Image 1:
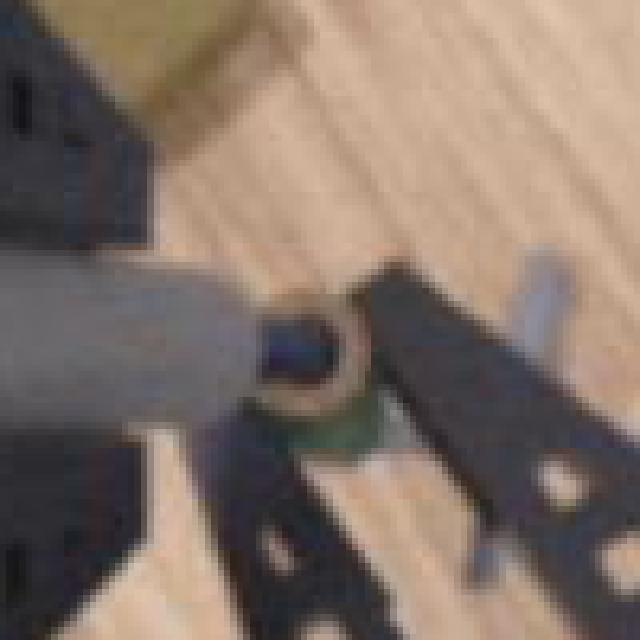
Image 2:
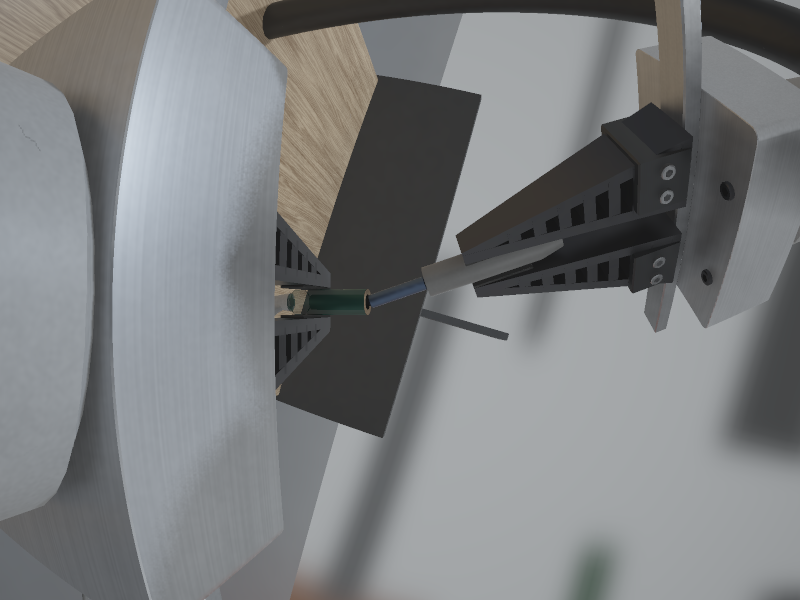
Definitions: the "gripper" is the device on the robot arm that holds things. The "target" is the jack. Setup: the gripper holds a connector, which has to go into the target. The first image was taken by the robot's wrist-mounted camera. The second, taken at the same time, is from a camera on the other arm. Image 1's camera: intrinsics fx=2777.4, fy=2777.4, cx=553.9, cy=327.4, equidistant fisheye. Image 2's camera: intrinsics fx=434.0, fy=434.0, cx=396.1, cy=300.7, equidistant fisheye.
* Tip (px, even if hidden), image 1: (302, 350)
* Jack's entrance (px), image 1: (303, 351)
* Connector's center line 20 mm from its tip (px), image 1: (169, 345)
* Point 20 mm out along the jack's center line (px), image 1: (269, 281)
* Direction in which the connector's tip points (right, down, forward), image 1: [0.27, 0.02, 0.96]
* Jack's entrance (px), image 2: (367, 302)
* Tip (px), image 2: (369, 302)
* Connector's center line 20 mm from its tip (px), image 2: (433, 280)
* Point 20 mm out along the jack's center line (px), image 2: (434, 301)
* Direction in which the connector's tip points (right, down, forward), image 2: [-0.93, 0.32, 0.19]
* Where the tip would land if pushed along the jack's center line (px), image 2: (367, 302)
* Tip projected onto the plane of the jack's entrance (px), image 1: (303, 351)

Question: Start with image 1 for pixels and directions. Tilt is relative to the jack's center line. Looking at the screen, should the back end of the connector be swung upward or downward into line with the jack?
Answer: upward

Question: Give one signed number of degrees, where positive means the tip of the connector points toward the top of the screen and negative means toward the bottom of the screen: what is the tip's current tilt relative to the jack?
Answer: 10

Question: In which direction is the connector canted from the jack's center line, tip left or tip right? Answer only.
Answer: Right

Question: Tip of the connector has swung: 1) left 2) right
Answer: 2

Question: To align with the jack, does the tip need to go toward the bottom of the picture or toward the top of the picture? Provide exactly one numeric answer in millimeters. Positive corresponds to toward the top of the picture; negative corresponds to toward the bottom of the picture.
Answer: 0

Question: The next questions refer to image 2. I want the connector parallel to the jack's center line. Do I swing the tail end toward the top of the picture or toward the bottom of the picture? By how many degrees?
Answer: 18° down

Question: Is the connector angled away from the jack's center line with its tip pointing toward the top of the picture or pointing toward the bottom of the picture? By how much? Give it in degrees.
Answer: 18° down
